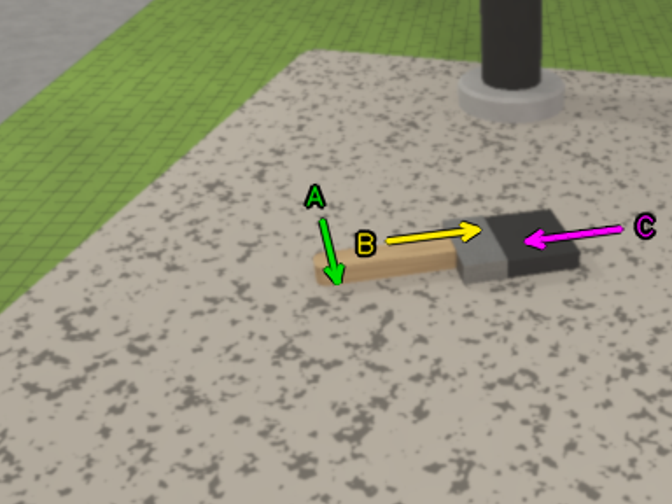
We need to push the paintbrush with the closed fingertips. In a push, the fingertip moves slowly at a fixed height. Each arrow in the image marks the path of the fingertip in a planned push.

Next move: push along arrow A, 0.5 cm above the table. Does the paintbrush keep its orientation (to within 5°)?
No.
